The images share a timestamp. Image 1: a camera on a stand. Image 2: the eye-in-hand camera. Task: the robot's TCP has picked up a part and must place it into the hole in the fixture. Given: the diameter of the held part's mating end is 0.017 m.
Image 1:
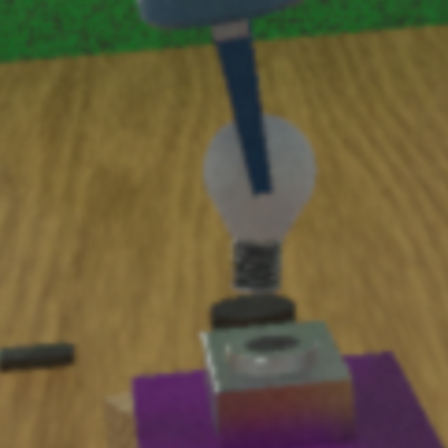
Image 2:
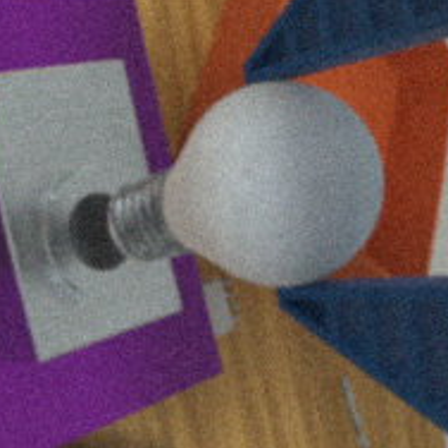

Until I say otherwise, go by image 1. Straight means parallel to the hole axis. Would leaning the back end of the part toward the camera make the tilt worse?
No
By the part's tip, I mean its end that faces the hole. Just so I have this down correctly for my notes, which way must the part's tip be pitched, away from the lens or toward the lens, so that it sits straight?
Away
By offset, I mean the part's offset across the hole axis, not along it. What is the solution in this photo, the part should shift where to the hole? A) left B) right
B
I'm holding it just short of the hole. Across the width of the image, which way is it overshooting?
To the left.
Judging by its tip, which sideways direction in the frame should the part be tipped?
Right
